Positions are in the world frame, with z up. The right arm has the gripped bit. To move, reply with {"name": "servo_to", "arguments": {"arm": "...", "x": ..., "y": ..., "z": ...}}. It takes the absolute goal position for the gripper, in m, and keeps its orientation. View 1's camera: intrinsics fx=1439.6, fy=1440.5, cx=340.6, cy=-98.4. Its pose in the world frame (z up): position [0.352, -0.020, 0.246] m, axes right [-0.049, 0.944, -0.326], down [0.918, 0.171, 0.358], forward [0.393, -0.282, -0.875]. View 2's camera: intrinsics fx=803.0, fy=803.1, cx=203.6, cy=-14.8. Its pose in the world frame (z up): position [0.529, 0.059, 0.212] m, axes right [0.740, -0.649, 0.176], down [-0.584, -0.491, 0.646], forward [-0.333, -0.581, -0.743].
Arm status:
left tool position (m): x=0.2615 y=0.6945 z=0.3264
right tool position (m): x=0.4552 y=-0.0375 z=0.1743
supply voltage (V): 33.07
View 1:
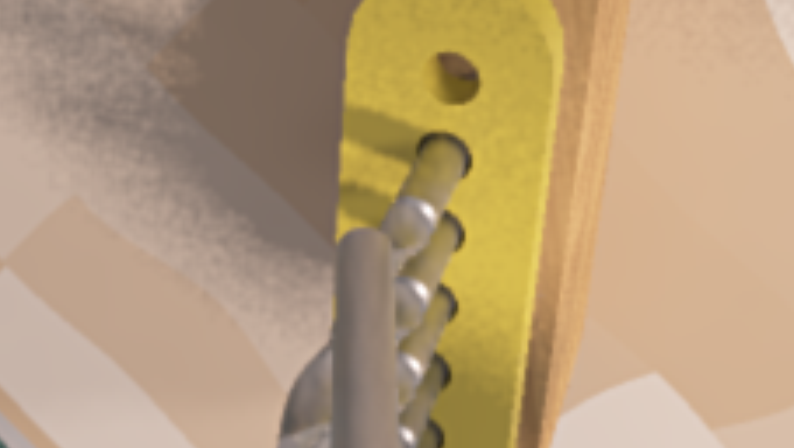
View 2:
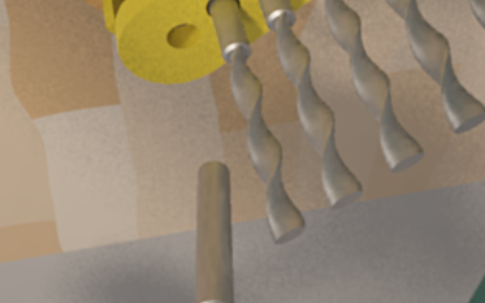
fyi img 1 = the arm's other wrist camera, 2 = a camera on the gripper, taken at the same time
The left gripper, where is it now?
x=0.2615 y=0.6945 z=0.3264
